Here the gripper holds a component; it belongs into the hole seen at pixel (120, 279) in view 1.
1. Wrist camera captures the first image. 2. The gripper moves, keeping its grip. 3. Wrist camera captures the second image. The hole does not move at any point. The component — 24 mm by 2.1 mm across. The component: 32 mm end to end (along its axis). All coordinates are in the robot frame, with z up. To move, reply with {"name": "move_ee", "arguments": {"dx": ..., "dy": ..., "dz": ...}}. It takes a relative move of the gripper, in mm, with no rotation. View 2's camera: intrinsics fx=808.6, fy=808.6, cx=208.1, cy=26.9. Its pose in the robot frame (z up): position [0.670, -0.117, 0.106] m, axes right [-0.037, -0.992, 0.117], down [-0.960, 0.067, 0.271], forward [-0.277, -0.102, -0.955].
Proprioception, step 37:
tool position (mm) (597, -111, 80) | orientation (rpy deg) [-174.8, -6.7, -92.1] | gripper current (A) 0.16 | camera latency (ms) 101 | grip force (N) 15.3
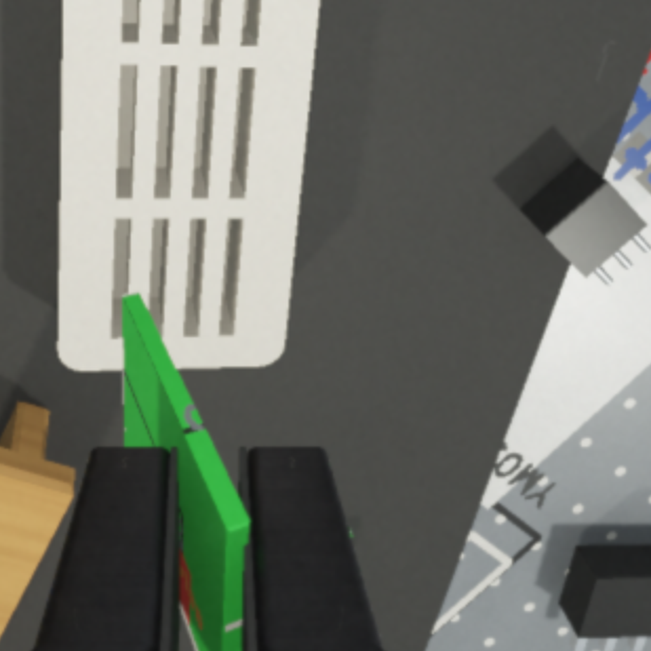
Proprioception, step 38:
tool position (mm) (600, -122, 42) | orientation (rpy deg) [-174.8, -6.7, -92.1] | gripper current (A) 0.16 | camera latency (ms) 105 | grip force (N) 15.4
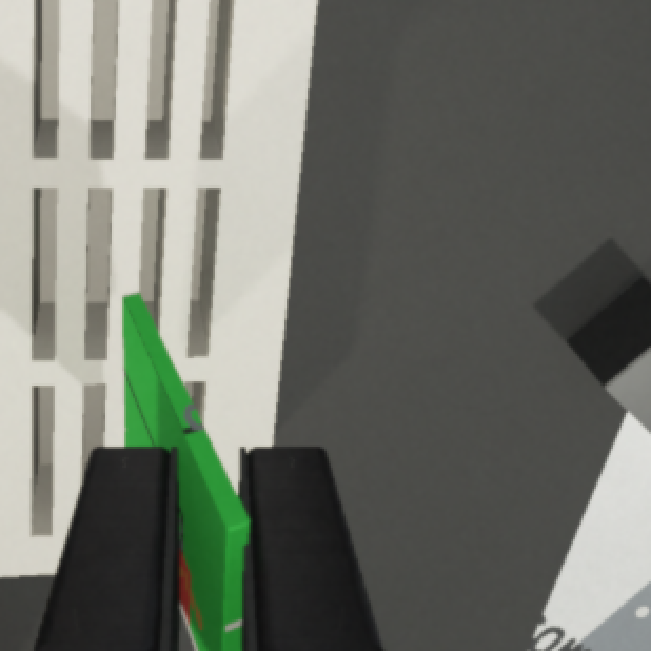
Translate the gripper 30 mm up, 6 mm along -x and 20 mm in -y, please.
{"name": "move_ee", "arguments": {"dx": -6, "dy": -20, "dz": 30}}
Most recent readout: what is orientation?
[-174.8, -6.7, -92.1]
